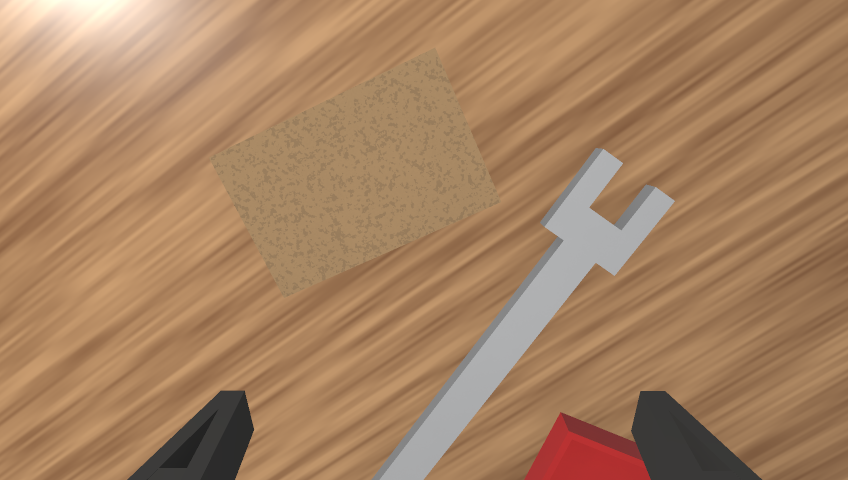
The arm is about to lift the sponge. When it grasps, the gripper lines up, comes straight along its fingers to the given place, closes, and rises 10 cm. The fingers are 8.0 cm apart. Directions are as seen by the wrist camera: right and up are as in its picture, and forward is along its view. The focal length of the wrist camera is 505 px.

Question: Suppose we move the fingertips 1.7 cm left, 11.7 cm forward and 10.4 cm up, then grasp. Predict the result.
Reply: It slips out as the fingers close.
